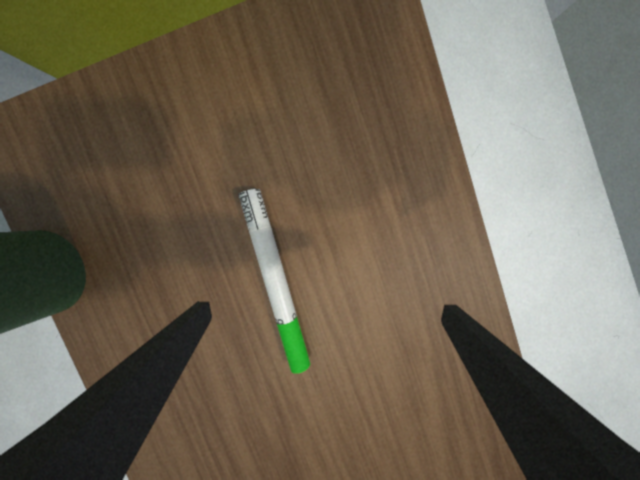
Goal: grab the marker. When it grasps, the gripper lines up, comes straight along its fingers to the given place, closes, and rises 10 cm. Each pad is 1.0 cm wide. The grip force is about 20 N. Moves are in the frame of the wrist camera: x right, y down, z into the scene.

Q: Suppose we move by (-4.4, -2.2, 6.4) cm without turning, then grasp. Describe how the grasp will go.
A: The fingers miss it, and close on air.
